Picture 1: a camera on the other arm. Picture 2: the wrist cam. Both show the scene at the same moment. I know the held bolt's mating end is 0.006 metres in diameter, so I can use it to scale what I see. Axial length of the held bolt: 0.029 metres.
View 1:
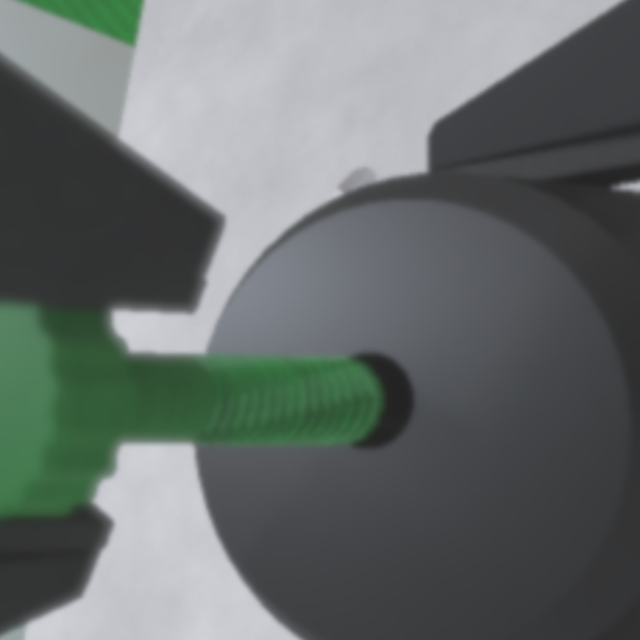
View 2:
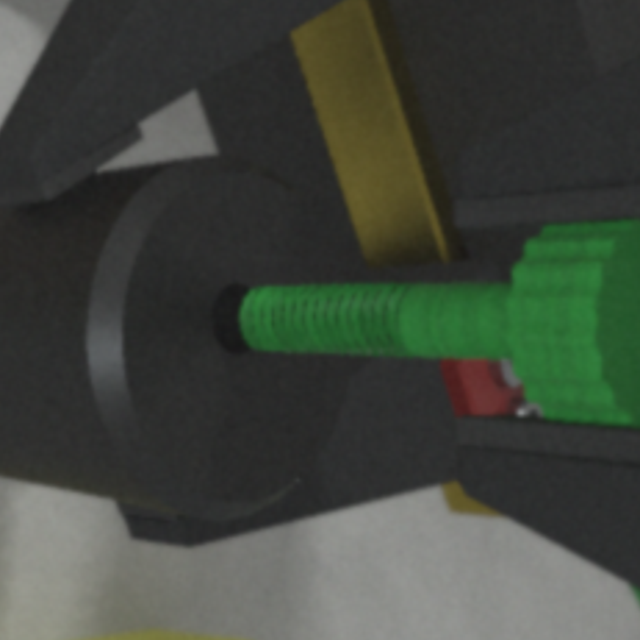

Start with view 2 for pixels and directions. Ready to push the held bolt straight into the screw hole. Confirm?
Yes. It's lined up and straight, so slide it straight in.
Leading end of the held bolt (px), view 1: (344,401)
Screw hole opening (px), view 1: (366,400)
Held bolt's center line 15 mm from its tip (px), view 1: (163,398)
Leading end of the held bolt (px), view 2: (260,318)
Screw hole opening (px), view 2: (236,318)
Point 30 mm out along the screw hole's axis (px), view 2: (638,321)
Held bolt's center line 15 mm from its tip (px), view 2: (437,320)
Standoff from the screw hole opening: 2.2 mm
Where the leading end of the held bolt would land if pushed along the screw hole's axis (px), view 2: (238,318)
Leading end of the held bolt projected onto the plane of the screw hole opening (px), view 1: (369,401)
